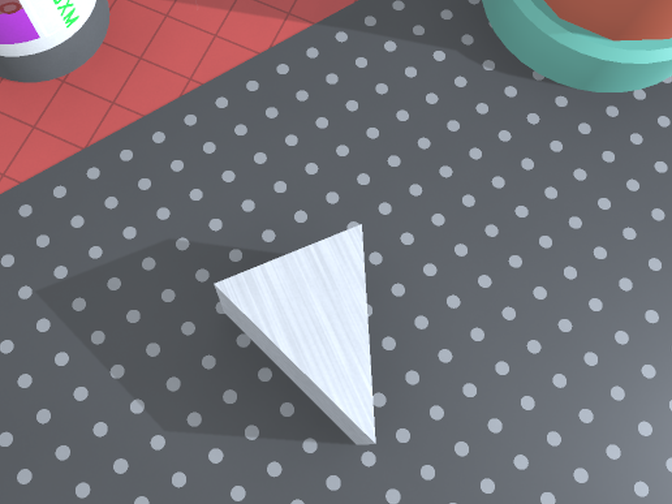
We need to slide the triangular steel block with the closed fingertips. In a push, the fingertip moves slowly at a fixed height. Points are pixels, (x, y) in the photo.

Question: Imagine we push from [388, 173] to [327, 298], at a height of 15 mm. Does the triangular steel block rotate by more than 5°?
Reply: No
